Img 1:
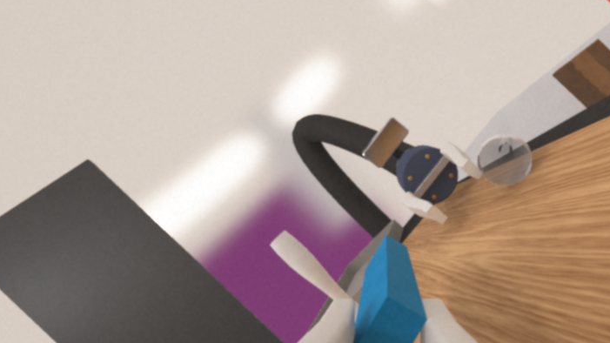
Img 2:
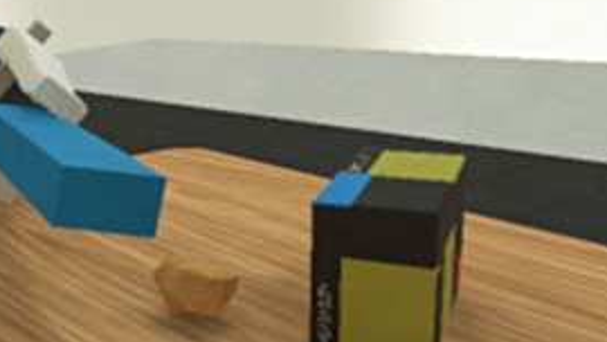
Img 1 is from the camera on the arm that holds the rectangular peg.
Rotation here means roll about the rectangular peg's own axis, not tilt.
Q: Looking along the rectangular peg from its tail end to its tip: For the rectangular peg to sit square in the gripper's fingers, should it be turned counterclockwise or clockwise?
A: Counterclockwise
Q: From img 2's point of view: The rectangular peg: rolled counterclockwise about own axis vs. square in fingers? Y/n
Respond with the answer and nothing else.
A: Yes
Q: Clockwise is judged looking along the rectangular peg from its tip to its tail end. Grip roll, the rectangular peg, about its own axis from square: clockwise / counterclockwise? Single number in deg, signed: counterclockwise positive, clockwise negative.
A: 31
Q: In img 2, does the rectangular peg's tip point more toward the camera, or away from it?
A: Toward
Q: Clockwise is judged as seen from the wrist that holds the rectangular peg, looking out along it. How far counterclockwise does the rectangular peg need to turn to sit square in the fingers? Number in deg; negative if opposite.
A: 31
